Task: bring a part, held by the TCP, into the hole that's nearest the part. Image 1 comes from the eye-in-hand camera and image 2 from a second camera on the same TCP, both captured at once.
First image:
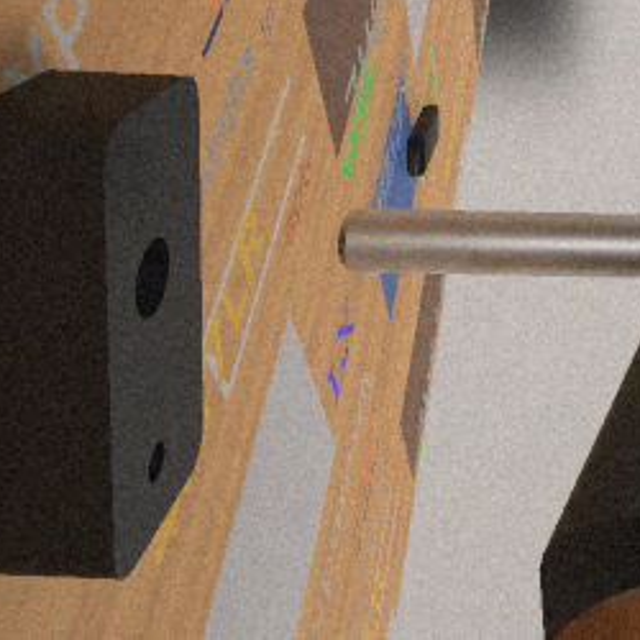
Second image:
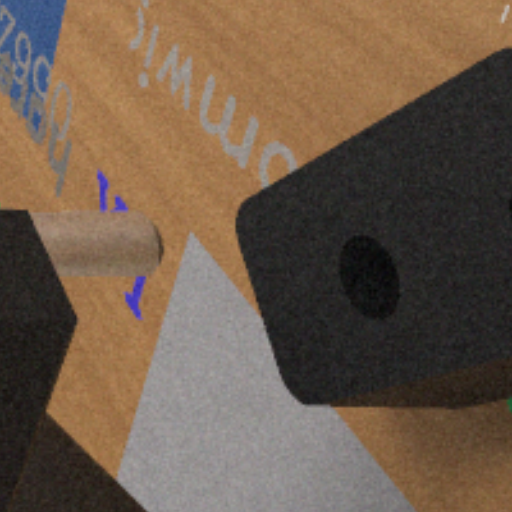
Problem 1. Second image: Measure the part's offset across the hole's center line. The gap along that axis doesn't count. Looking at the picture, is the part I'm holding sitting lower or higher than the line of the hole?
higher
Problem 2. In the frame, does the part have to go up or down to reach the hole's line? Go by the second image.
It has to go down in the frame.
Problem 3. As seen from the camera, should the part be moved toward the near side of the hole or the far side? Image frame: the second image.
near
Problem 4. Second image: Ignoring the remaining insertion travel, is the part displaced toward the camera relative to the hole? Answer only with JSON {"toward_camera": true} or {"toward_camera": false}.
{"toward_camera": false}
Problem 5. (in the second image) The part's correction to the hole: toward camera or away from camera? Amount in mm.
Toward camera, 4.1 mm.
